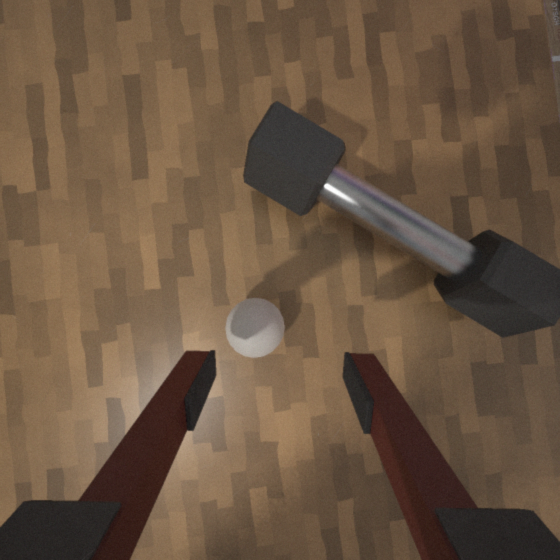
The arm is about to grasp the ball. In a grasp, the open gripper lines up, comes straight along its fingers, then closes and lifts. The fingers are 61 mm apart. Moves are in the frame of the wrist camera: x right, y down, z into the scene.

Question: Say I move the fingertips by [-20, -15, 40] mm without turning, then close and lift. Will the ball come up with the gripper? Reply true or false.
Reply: true

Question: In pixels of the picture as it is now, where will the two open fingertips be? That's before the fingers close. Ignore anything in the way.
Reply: [201, 318] and [296, 320]

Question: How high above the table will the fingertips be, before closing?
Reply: 21 mm
